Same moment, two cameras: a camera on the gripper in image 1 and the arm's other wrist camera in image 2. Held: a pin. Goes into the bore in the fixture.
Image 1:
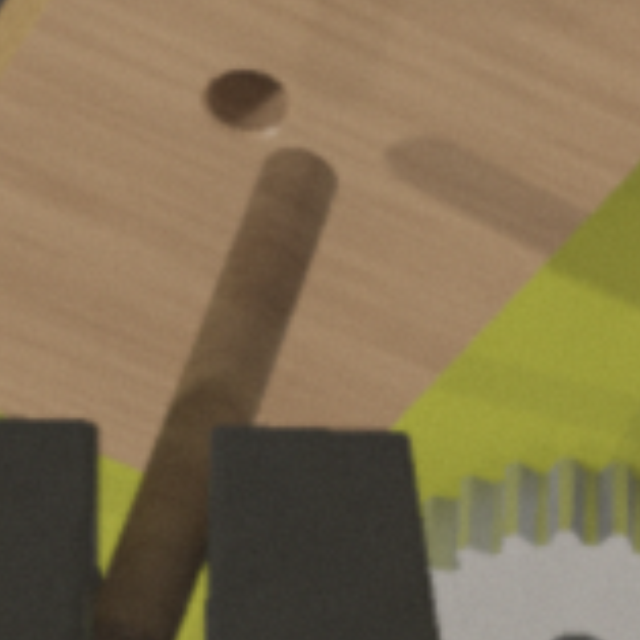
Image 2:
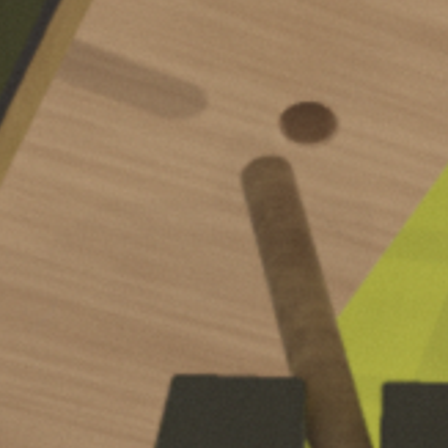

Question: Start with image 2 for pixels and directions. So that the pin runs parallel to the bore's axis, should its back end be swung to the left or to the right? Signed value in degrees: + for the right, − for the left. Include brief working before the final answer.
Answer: Tip at (265, 171)
20 mm back along its center line: (315, 354)
If it were straight, that would be at (272, 358)
The difference has a component of 43.8 px to the right
At about 13.36 px/mm, that's 43.8 / 13.36 = 3.3 mm
Its back end leans asin(3.3 / 20) = 9° that way, so its tip points to the left
Final answer: -9
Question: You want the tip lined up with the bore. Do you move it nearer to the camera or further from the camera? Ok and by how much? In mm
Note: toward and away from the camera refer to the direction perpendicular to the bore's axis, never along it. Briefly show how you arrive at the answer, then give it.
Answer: Image 2: tip at (265, 171), bore at (307, 125)
Image 1: tip at (301, 172), bore at (247, 104)
Let g be the gap along the axis, d the offset away from image 2's camera, and s the offset to the right in image 2
s ≈ -3.6 mm
In image 2 it looks 3.6 mm out along the axis: 0.68 g + 0.73 d + 0.01 s = 3.6
In image 1 it looks 3.3 mm out along the axis: 0.7 g - 0.71 d + 0.07 s = 3.3
Solving: g = 5.2 mm, d = 0.1 mm
Final answer: Nearer, 0.1 mm
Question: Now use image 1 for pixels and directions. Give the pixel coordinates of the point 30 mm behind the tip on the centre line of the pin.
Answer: (146, 591)
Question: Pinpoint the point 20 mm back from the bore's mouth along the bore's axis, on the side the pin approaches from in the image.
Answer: (207, 365)
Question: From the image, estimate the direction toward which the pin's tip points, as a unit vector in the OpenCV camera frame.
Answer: [0.29, -0.66, 0.69]
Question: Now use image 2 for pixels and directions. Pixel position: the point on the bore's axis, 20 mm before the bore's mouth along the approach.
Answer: (317, 302)
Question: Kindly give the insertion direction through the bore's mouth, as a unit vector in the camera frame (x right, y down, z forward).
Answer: [-0.06, -0.70, 0.72]
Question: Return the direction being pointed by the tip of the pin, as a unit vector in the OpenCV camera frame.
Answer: [-0.22, -0.68, 0.70]
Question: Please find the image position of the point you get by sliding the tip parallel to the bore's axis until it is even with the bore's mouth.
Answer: (264, 128)
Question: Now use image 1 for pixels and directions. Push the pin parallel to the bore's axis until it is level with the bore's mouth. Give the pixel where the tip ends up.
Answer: (310, 108)
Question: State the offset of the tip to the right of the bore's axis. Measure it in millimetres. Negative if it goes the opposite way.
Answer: 3.6
